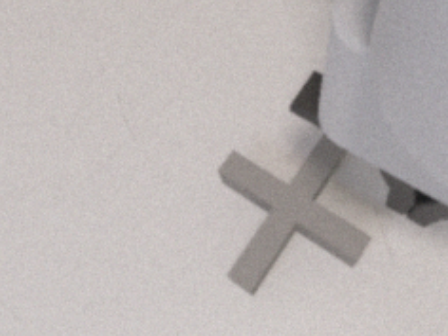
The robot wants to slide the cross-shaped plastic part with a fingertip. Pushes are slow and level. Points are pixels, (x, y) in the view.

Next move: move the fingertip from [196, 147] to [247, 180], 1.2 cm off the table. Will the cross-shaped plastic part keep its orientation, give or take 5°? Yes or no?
Yes
